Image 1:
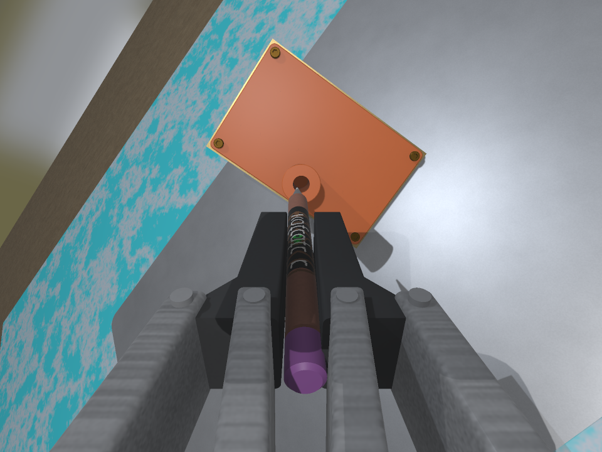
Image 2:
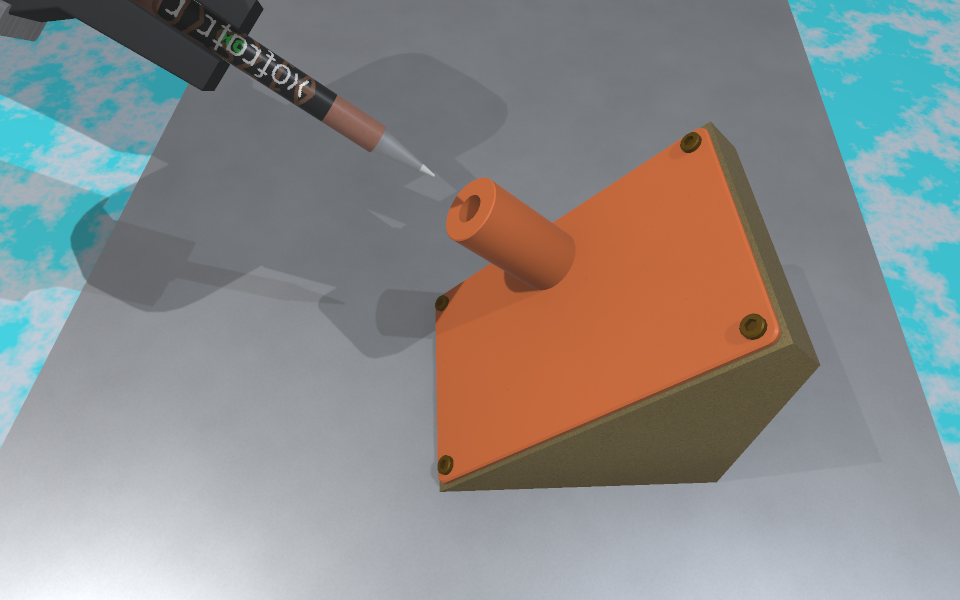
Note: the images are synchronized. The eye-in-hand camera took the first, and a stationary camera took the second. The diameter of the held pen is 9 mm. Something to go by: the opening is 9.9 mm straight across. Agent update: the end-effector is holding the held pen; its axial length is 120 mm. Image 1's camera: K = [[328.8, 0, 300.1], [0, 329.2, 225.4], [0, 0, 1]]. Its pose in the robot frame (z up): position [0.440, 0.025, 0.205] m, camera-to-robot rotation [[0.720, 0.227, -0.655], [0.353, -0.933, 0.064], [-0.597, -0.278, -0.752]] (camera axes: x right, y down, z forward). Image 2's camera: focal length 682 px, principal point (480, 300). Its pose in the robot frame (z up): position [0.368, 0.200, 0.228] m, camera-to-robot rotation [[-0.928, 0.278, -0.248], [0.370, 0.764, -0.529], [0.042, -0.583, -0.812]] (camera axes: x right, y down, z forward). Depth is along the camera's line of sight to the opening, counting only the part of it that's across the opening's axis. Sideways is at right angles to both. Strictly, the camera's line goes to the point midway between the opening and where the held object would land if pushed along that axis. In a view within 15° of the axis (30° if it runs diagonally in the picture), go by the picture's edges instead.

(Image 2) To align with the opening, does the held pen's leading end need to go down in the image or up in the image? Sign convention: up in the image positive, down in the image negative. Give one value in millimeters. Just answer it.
-2

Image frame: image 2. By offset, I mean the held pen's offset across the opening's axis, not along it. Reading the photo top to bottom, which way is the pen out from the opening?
Toward the top

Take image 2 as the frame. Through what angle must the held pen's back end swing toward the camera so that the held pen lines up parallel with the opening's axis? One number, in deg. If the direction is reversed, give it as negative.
+15

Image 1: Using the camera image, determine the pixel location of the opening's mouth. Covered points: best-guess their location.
(301, 184)

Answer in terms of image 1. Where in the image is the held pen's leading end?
(297, 188)

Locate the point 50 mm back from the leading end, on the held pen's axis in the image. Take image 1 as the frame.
(298, 229)

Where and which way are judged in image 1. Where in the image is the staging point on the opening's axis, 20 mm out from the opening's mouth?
(301, 186)

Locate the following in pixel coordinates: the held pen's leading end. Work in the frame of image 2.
(434, 176)

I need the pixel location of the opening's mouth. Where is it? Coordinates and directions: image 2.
(469, 208)

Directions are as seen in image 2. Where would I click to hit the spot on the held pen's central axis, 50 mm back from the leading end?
(286, 80)

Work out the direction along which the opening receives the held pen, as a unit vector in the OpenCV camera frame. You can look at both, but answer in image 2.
[0.70, 0.38, 0.60]

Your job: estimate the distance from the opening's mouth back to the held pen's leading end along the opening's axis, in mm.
16 mm

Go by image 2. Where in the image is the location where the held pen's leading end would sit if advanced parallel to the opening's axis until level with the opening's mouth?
(472, 201)

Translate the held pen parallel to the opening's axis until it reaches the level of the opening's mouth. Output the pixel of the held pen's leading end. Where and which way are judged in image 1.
(297, 186)
